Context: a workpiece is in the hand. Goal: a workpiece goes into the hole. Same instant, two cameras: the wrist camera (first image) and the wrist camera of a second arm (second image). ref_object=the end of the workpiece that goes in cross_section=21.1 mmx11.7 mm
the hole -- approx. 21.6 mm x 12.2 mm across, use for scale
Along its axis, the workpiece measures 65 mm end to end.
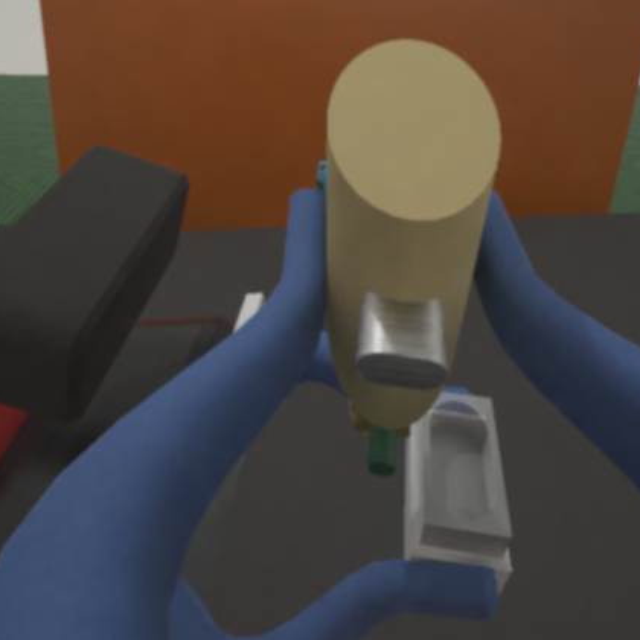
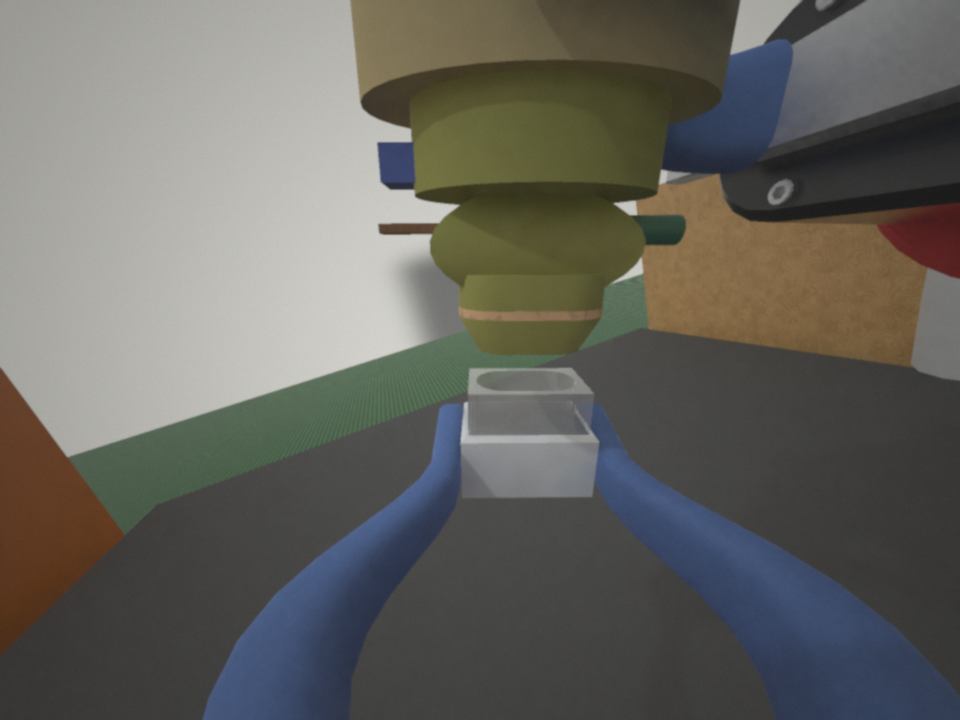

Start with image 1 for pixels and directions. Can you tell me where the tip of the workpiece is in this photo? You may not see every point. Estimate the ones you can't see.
[380, 396]

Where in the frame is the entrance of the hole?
[460, 454]

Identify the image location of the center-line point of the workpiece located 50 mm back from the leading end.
[401, 197]

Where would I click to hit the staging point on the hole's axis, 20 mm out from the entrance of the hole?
[476, 398]

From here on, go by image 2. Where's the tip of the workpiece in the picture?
[527, 347]

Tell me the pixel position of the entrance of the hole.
[525, 380]

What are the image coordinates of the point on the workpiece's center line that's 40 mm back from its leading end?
[542, 20]

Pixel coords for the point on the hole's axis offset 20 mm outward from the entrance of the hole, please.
[529, 286]

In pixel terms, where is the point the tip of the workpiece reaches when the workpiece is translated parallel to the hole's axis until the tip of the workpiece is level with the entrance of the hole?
[524, 416]

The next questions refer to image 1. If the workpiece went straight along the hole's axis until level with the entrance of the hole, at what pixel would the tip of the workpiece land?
[377, 429]

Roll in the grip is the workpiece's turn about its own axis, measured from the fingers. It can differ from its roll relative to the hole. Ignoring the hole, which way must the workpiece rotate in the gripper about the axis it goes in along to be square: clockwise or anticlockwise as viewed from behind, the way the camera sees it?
anticlockwise

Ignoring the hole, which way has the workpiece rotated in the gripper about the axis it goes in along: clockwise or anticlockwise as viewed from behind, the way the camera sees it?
clockwise

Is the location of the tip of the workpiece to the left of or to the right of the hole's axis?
left

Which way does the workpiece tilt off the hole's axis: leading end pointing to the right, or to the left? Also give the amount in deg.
0°
